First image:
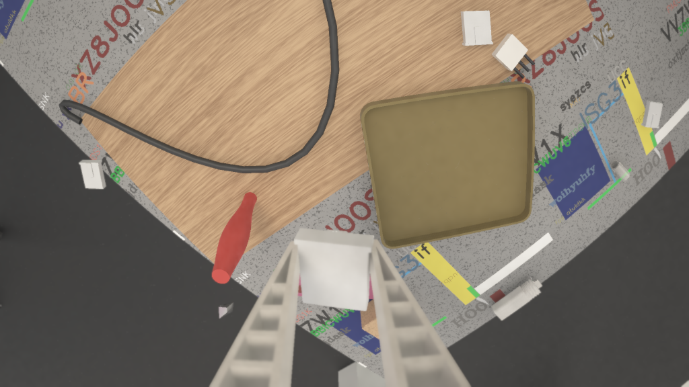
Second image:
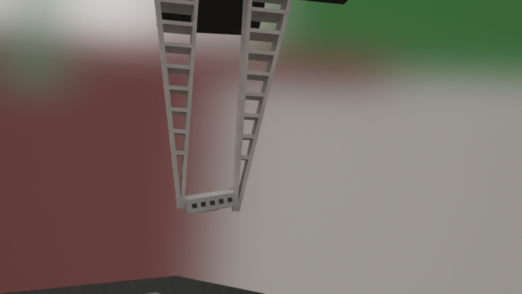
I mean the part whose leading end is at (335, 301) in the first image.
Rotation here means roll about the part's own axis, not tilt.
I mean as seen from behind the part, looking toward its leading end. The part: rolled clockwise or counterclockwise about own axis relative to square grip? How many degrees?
Clockwise, 13°
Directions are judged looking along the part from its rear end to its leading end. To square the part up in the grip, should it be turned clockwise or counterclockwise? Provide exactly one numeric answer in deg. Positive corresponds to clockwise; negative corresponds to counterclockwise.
-13
